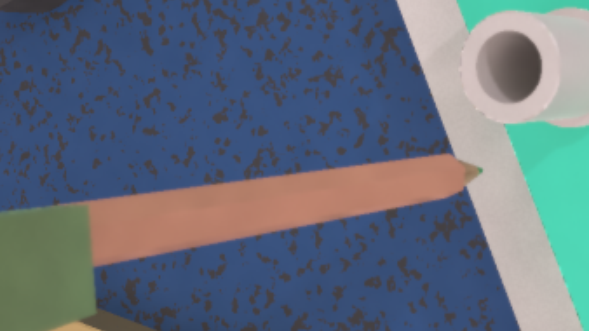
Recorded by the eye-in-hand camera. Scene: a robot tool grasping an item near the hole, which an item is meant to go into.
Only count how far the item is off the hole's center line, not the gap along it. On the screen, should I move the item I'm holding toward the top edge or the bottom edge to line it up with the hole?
top
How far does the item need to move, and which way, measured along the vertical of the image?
18.7 mm toward the top
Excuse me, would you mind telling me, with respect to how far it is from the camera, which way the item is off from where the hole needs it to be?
Too far from the camera
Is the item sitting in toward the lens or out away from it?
out
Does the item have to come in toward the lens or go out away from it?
in
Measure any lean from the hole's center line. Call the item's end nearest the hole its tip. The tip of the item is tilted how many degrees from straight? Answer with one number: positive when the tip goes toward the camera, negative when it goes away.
+3°
